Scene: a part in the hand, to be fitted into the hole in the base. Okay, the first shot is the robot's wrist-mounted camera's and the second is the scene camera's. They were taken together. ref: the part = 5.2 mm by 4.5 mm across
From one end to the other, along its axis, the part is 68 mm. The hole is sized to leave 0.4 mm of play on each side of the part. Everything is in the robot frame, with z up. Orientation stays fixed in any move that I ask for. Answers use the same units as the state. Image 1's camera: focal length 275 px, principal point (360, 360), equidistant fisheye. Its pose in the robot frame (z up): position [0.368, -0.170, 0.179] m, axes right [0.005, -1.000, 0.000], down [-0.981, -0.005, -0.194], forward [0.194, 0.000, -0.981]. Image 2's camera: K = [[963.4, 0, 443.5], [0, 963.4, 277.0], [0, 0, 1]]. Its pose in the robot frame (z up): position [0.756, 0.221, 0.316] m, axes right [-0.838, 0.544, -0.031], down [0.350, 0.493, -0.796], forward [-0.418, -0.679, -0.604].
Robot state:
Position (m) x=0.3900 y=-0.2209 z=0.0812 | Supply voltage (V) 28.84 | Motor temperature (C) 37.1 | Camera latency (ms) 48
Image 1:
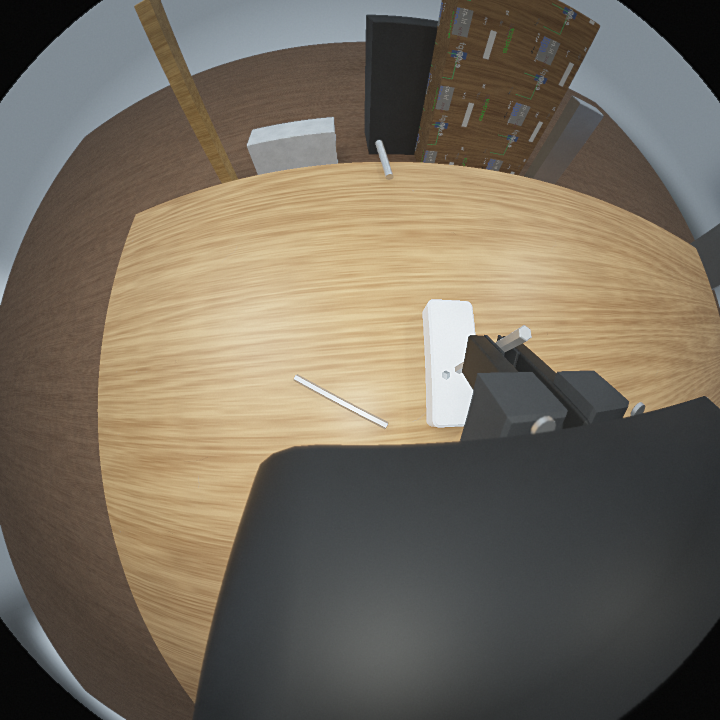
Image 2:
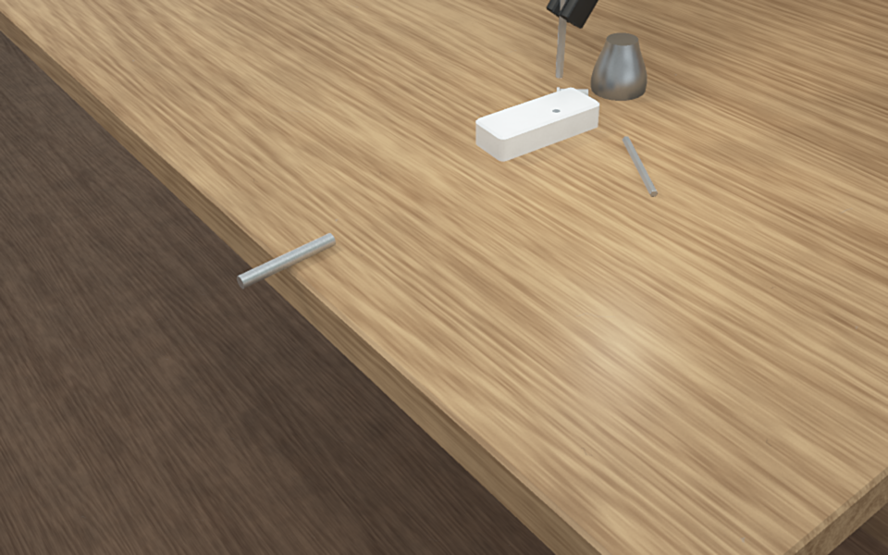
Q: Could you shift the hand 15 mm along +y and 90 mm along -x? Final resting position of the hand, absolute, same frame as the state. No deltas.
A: x=0.3000 y=-0.2059 z=0.0812
